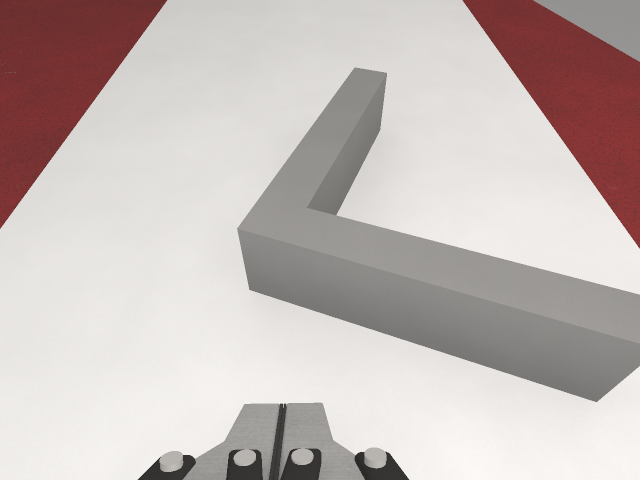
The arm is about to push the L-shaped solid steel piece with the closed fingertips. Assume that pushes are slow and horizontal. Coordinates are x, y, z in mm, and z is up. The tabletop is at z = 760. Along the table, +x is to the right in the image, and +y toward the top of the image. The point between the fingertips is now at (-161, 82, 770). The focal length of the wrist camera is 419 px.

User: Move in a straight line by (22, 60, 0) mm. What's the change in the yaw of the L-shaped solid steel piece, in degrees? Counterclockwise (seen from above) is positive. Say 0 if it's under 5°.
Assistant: 0

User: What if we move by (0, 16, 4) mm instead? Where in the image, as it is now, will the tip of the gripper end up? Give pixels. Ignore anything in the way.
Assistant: (286, 378)

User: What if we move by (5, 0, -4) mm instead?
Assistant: (302, 445)
